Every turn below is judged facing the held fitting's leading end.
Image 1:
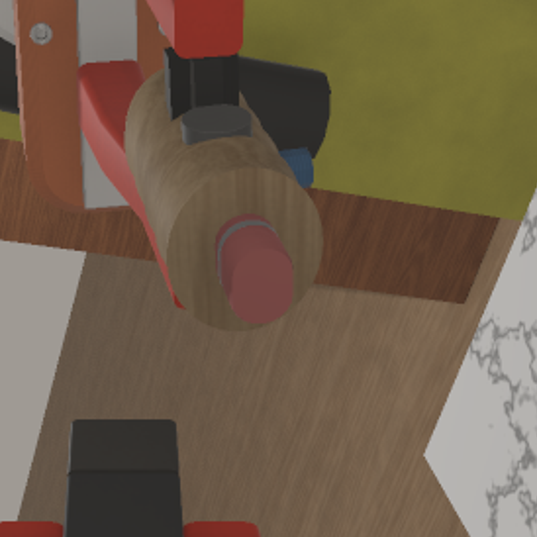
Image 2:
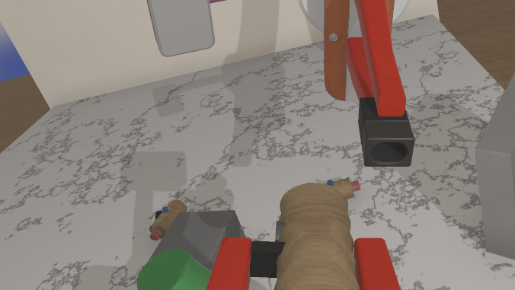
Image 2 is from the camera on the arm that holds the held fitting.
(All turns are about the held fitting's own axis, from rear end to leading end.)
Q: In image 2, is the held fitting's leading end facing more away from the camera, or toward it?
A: Away
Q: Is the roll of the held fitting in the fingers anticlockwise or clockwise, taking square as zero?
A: Anticlockwise
